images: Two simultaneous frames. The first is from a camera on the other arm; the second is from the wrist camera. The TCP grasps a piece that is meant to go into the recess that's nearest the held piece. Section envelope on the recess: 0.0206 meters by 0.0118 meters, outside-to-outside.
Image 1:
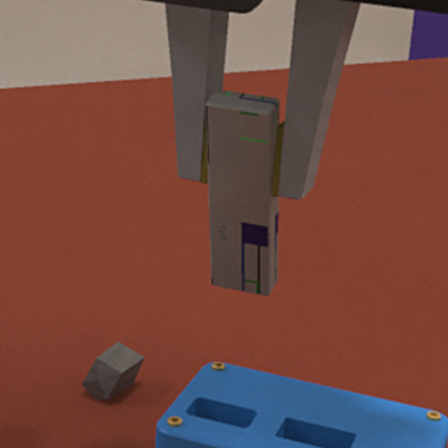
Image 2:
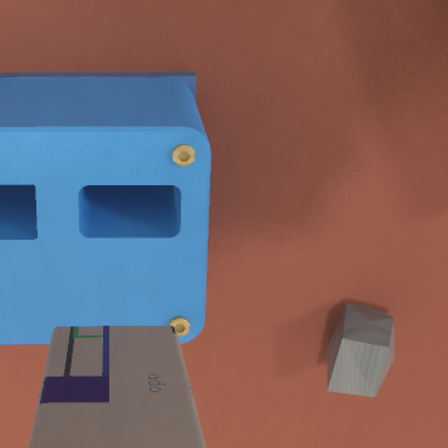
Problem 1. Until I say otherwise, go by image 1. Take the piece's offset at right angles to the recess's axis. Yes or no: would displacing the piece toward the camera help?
Yes
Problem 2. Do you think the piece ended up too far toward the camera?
No
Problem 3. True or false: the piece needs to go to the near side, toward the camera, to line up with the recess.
True
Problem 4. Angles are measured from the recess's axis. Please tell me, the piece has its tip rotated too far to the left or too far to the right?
Too far to the right.
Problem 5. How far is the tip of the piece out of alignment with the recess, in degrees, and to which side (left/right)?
4.7 degrees, right
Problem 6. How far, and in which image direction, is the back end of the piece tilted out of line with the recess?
4.7° to the left
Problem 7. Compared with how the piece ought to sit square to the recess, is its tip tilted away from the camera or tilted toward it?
Away from the camera
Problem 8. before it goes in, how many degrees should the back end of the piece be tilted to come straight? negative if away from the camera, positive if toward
-14.0°
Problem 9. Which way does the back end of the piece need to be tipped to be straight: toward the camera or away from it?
The back end needs to be tipped away from the camera.
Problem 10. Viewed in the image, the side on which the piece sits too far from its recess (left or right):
Right
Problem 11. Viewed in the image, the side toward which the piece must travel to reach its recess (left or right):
Left
